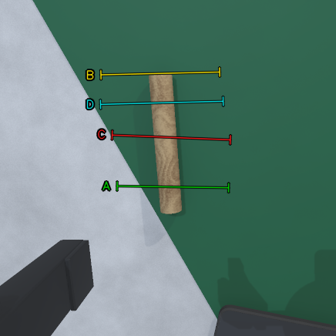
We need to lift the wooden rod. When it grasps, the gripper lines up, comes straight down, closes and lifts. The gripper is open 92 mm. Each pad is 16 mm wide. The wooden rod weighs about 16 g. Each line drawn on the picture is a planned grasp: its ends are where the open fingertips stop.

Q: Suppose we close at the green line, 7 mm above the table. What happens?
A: It's held firmly, and lifts cleanly.
